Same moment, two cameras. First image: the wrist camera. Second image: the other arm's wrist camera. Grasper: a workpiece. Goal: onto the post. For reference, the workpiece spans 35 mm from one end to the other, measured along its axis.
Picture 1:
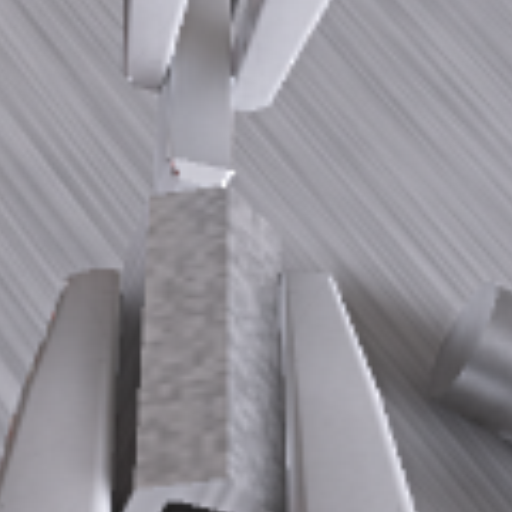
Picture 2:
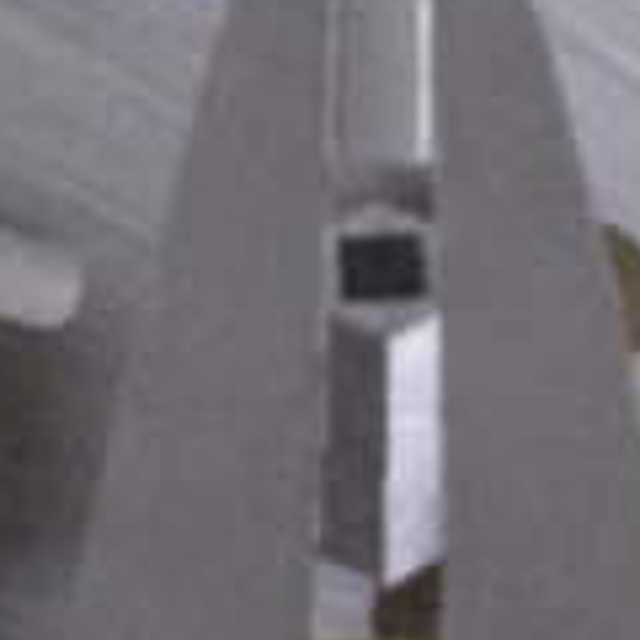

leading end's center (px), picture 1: [201, 241]
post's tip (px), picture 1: [192, 199]
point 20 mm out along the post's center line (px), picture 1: [190, 338]
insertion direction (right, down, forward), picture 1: [0.02, -0.66, 0.75]
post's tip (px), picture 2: [381, 142]
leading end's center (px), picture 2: [381, 267]
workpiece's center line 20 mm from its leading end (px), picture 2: [381, 420]
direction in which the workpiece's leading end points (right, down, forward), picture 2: [0.00, -0.70, -0.71]
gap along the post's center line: 10.4 mm
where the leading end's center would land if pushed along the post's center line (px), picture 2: [382, 173]
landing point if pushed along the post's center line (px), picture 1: [201, 172]
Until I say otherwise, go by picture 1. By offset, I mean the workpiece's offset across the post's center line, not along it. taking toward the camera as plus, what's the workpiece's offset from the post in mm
+3.0 mm
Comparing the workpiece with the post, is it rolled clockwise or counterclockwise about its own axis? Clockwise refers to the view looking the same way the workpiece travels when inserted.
clockwise
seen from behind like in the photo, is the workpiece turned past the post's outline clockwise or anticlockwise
clockwise
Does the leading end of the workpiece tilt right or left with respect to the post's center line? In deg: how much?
0°
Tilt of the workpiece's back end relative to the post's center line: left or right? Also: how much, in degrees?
0°
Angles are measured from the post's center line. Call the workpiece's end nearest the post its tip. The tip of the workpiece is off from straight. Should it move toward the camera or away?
away
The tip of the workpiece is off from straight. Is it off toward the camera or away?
toward
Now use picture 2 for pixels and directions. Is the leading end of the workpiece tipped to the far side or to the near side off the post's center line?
near side
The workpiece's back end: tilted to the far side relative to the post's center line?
yes
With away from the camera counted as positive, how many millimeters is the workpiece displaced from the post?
-3.1 mm
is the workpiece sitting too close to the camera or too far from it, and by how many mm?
too close to the camera, 3.1 mm
